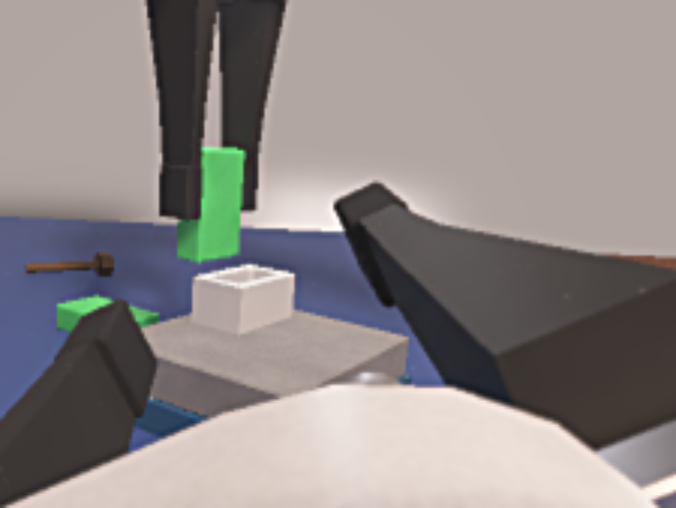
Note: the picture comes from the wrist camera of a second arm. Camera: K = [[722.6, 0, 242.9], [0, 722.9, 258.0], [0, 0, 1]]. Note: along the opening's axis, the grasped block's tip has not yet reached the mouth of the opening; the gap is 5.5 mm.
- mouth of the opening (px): x=245, y=275
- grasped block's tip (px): x=207, y=256
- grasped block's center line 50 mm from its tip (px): x=213, y=150
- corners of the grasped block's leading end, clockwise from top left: x=177, y=257, x=216, y=251, x=237, y=255, x=198, y=262
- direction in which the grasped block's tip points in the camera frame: [-0.06, 0.98, 0.19]
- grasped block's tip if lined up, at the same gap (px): x=246, y=263
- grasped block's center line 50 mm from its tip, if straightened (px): x=213, y=150
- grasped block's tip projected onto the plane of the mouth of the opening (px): x=207, y=267
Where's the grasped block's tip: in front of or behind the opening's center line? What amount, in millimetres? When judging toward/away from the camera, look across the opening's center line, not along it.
Unclear from this view: somewhere between 3.0 mm in front and 24.0 mm behind. I'd look again from closer, or from another side.
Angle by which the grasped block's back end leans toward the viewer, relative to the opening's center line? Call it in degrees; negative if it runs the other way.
0
